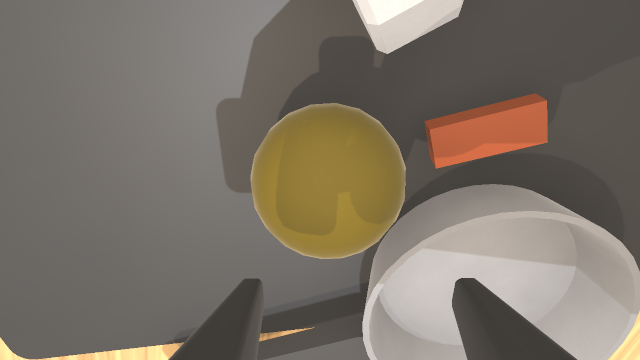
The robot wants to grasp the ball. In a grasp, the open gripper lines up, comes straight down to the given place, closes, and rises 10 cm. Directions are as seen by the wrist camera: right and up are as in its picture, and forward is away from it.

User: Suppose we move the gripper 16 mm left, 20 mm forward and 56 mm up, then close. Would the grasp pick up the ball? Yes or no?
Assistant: No
